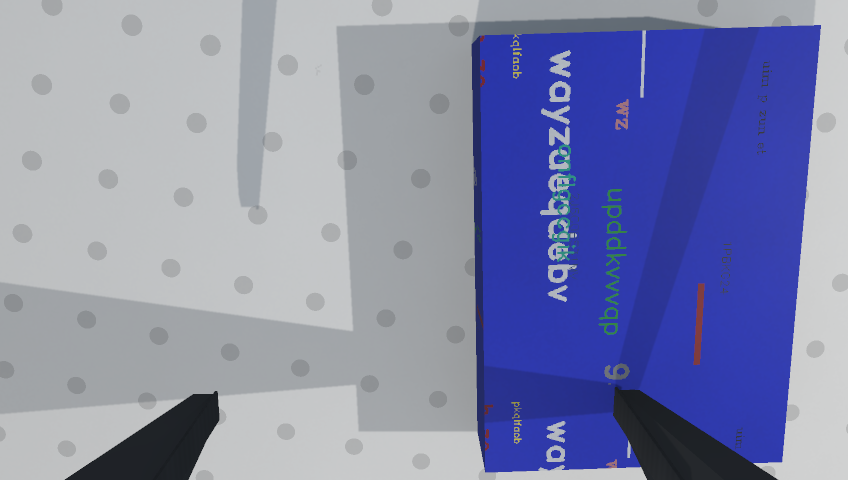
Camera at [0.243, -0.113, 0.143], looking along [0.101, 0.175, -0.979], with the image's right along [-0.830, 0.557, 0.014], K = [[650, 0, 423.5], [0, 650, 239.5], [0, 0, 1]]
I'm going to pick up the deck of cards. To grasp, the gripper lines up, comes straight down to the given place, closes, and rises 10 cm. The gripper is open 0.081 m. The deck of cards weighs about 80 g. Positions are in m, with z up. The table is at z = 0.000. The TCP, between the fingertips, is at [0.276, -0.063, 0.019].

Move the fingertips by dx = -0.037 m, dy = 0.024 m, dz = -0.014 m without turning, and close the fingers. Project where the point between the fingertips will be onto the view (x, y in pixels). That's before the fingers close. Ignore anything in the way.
[610, 370]

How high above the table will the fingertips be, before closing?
0.005 m

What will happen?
It's held firmly, and lifts cleanly.
